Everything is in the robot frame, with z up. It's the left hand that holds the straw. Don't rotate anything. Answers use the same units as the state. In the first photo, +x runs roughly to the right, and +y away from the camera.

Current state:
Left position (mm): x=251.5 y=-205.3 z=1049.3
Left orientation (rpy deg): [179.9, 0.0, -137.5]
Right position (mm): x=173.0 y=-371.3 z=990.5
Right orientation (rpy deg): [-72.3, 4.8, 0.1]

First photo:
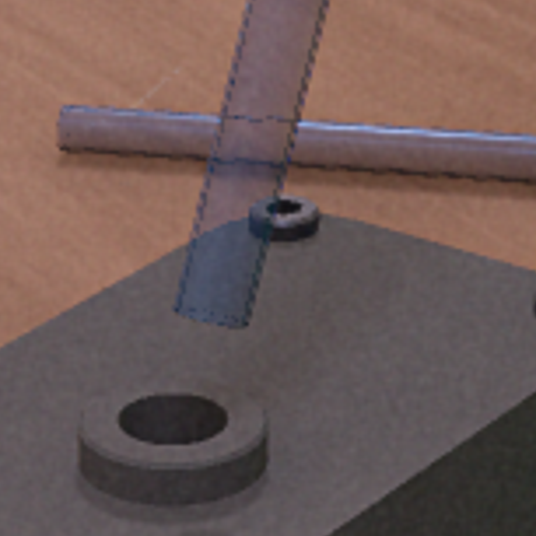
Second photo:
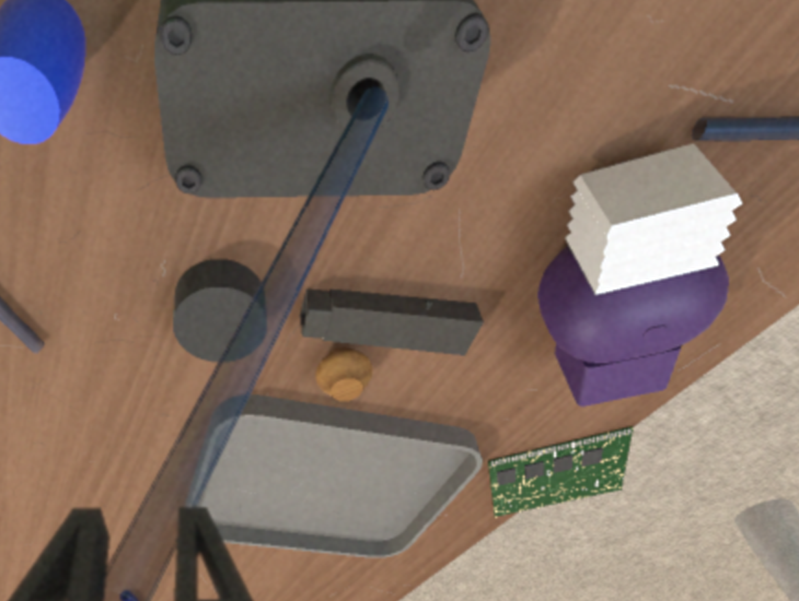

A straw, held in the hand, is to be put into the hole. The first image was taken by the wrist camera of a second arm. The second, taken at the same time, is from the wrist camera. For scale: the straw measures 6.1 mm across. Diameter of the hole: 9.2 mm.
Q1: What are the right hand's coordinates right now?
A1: x=173.0 y=-371.3 z=990.5

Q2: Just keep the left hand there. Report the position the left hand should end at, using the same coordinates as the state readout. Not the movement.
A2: x=251.5 y=-205.3 z=1049.3
